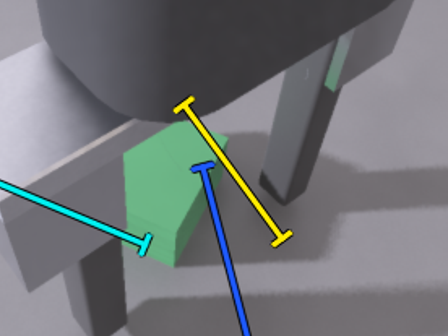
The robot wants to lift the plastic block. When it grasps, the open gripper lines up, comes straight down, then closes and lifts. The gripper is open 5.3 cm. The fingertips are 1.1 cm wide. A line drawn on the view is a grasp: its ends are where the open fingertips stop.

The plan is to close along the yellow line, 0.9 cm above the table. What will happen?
It slips out as the fingers close.
